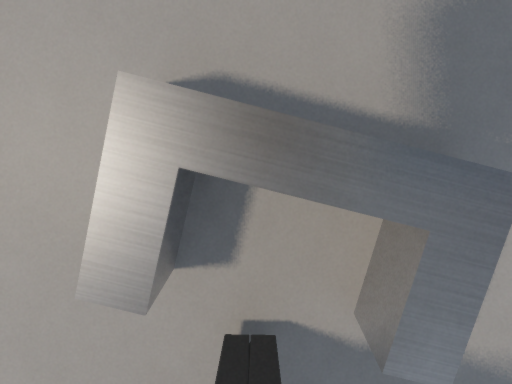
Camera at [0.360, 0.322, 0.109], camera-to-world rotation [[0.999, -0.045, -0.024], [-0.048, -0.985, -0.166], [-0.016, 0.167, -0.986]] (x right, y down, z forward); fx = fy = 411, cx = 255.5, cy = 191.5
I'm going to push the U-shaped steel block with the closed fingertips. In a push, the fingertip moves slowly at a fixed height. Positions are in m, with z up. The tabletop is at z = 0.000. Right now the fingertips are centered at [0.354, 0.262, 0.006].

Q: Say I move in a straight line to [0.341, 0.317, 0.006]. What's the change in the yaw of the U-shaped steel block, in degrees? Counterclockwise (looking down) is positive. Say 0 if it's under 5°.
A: -23

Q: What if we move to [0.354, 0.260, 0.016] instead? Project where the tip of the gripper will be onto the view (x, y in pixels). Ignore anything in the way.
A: [249, 376]
